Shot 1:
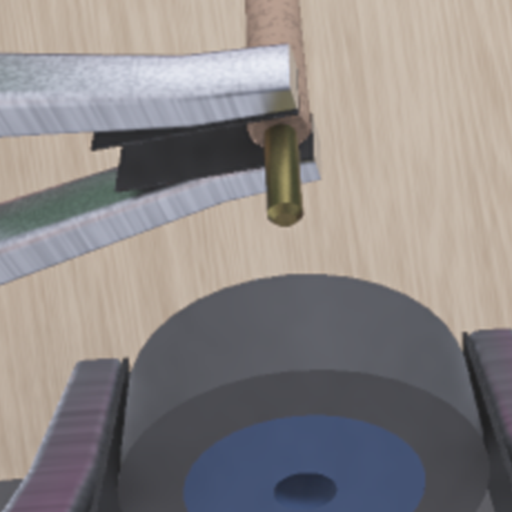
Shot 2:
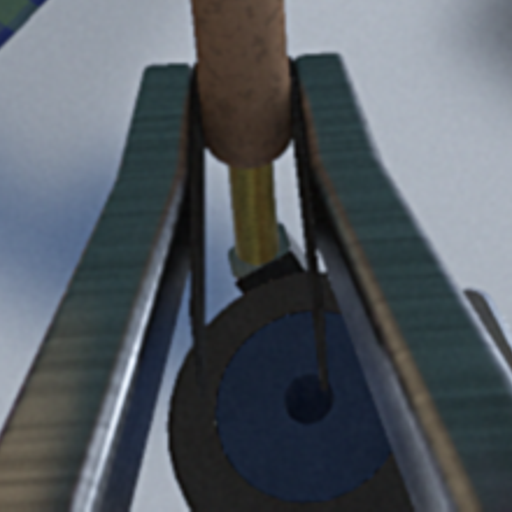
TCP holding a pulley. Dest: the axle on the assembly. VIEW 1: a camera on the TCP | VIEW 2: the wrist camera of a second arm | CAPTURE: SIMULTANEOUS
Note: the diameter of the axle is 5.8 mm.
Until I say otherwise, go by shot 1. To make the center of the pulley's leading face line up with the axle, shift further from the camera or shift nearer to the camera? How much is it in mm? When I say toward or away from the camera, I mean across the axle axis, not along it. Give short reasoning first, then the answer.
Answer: Shot 1: leading end at [298, 388], axle at [285, 220]
Shot 2: leading end at [308, 398], axle at [257, 252]
Let g be the gap along the axis, d the offset away from shot 1's camera, and s the offset to the right in shot 1
s ≈ 0.3 mm
In shot 1 it looks 21.3 mm out along the axis: 0.79 g + 0.62 d = 21.3
In shot 2 it looks 5.7 mm across the axis (right is positive): -0.98 d - 0.18 s = 5.7
Solving: g = 31.6 mm, d = -5.9 mm
Answer: further, 5.9 mm

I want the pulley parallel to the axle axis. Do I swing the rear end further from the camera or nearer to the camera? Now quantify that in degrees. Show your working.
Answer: If it were straight, the pulley would be seen about 62° from end-on
It's seen about 52° from end-on
Its rear end leans 62 - 52 = 10° nearer to the camera, so its leading end points further from the camera
Answer: further, 10°
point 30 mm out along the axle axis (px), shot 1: [296, 399]
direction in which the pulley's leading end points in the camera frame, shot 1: [-0.05, -0.56, 0.83]
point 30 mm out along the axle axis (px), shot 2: [269, 403]
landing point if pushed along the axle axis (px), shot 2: [300, 240]
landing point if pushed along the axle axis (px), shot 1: [286, 196]

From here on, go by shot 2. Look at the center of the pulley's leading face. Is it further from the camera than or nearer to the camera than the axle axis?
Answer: further

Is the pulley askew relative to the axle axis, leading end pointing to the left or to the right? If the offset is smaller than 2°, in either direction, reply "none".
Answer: left

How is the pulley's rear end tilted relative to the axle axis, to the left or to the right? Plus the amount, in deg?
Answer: right, 9°
